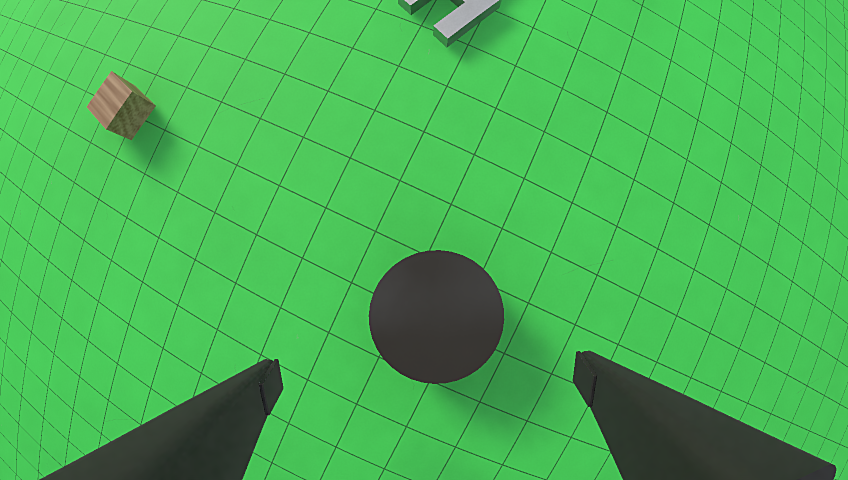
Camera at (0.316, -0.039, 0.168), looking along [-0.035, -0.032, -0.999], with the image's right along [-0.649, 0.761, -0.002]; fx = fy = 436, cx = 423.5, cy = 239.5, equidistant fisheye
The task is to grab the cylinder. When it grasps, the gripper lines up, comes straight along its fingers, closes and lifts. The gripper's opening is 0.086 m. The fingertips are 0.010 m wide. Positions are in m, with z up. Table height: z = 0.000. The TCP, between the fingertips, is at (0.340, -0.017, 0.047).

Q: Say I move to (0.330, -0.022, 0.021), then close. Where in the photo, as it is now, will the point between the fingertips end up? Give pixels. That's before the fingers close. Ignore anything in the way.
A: (435, 325)

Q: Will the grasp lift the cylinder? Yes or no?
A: Yes

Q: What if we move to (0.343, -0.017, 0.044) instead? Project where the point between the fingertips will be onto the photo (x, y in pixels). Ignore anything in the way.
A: (421, 379)
